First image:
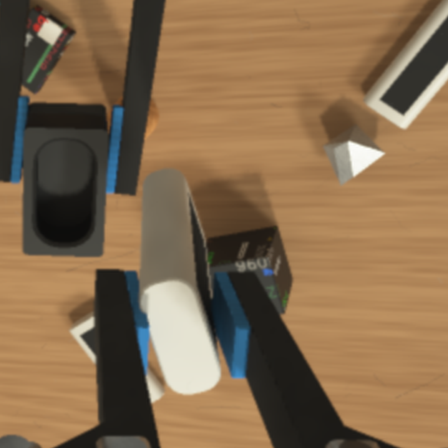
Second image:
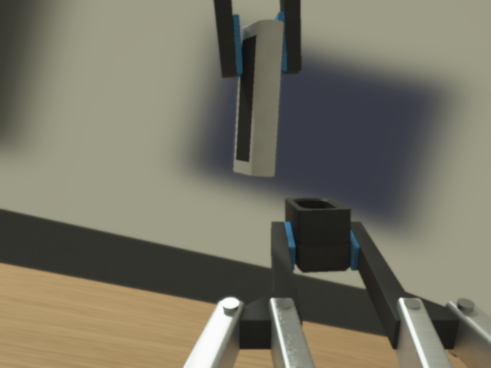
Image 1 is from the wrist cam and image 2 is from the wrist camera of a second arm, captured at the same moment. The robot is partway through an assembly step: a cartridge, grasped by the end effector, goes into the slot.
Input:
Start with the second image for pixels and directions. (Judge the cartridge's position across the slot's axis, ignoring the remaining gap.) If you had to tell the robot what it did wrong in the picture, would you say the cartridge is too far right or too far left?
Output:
I'd say it's too far left.
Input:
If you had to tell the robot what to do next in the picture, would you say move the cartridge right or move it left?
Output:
I'd say move it right.
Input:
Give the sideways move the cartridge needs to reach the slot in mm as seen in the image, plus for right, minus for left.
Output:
+24.4 mm
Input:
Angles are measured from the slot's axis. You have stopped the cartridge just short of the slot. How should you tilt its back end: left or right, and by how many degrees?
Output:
Left, 4°
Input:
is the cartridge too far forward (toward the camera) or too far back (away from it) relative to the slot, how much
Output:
too far forward, 4.5 mm
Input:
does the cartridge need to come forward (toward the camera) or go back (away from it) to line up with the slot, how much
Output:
back, 4.5 mm
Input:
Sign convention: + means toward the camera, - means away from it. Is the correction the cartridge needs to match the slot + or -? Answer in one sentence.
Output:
The correction is -.
